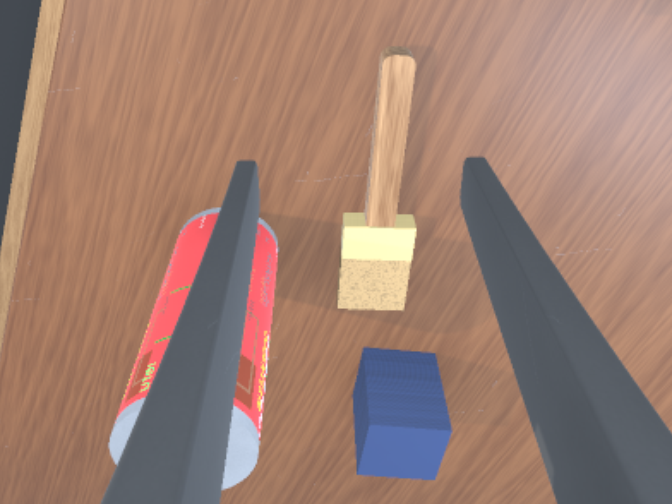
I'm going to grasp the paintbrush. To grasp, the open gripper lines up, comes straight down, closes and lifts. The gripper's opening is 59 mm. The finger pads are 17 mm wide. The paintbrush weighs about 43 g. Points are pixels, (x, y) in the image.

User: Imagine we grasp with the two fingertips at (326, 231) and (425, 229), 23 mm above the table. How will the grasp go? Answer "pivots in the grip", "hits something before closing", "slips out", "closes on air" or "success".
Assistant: closes on air
